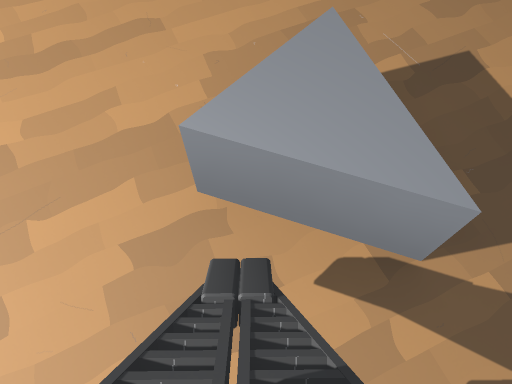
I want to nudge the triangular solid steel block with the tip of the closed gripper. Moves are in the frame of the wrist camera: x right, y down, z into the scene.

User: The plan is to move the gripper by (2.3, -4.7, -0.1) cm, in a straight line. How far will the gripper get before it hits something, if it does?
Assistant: About 2.6 cm

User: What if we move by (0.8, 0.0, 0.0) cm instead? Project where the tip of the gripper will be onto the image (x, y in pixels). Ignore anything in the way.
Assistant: (270, 272)

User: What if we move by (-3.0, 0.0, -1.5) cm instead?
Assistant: (103, 286)
